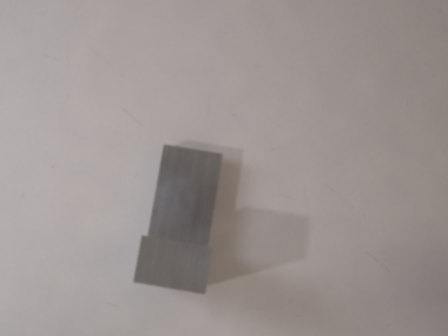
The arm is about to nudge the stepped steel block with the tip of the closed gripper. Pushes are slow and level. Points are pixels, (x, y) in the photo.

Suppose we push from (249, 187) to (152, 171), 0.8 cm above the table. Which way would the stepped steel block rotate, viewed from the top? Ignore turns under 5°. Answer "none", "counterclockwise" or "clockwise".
counterclockwise
